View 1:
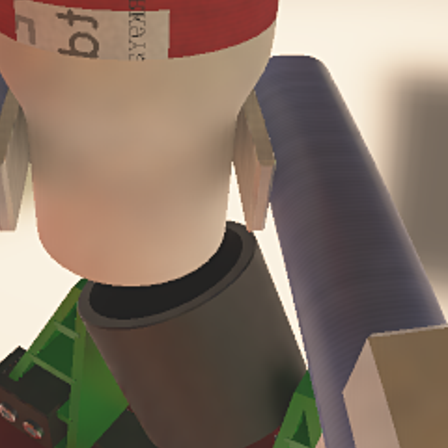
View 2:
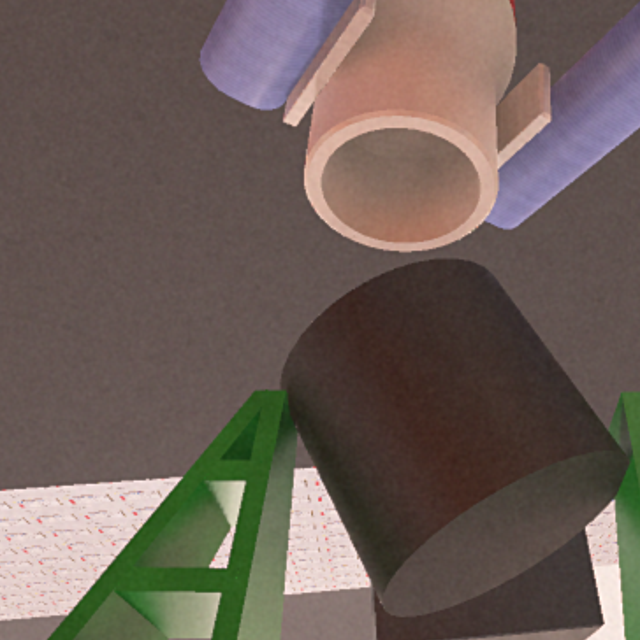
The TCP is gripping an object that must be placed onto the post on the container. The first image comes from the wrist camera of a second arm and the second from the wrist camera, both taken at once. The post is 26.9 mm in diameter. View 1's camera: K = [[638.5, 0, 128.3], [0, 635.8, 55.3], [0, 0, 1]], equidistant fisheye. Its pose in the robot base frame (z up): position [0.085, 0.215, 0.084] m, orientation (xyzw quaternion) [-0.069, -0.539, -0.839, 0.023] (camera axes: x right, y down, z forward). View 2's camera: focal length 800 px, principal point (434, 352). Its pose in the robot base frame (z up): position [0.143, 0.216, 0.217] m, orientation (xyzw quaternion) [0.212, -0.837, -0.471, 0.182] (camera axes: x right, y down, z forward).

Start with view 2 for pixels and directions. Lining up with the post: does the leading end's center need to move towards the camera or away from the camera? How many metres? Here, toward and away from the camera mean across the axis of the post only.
Towards, 0.0112 m

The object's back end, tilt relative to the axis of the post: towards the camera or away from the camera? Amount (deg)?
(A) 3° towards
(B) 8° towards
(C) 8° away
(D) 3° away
A

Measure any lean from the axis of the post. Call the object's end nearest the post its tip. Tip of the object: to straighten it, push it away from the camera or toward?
Toward

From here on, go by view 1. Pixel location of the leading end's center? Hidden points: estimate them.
(164, 269)

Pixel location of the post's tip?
(131, 222)

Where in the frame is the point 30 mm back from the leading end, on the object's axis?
(222, 391)

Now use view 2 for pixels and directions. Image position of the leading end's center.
(395, 347)

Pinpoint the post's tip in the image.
(401, 190)

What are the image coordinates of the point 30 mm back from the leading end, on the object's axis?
(506, 532)

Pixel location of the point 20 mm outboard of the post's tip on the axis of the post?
(394, 305)

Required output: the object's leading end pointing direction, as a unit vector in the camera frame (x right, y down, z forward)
[-0.46, -0.73, 0.50]

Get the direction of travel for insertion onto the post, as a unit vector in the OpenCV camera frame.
[0.02, -0.83, 0.55]

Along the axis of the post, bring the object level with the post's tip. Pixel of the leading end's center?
(400, 243)

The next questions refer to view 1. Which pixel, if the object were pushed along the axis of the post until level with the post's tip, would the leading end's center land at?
(168, 183)

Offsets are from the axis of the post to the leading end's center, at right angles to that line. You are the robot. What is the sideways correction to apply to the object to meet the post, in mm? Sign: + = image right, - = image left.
-5.4 mm

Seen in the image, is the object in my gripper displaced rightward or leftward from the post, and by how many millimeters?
Rightward, 5.4 mm

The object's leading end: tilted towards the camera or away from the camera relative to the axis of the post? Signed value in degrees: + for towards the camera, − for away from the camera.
-17

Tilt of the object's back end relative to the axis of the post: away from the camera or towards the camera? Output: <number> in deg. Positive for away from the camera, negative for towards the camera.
-17
